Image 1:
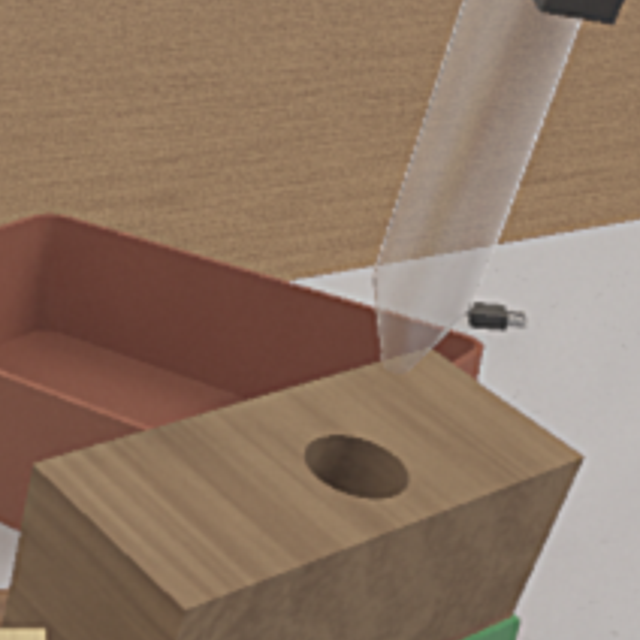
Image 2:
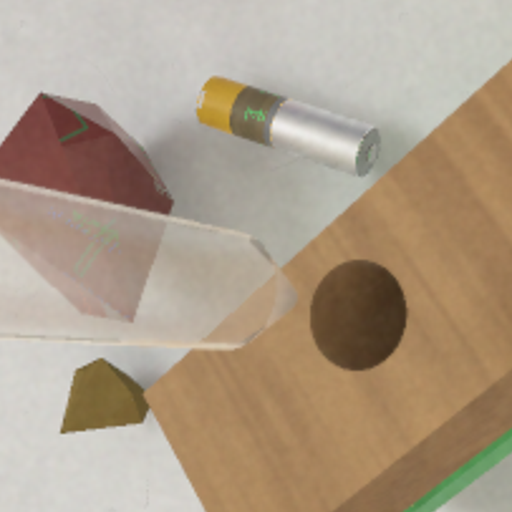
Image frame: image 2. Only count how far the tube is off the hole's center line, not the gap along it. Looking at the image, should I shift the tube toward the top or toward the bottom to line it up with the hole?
Shift it toward the bottom of the image.
